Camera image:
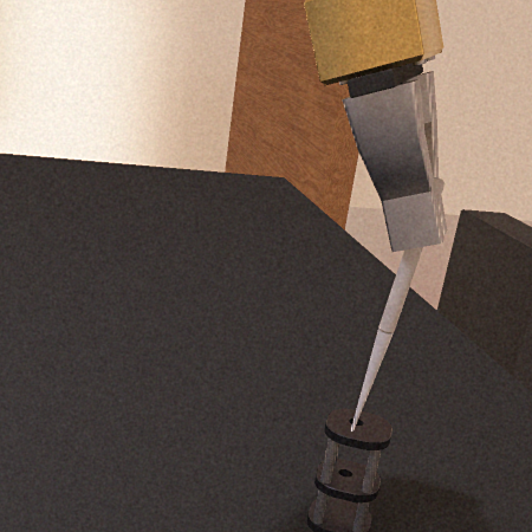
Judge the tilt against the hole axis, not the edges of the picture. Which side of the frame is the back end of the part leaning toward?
Right
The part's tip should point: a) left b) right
b
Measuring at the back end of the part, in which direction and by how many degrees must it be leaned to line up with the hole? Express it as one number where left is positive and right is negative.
+6°
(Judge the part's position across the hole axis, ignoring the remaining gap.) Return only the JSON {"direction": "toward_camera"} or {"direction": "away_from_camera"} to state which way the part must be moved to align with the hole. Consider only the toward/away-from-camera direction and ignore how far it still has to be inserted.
{"direction": "away_from_camera"}
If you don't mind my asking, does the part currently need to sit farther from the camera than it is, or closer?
farther
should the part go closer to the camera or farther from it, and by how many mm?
farther from the camera, 14 mm
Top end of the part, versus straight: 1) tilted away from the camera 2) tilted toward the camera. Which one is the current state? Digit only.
2
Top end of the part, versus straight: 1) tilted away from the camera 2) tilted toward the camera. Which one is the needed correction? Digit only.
1
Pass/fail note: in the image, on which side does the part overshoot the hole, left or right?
Left
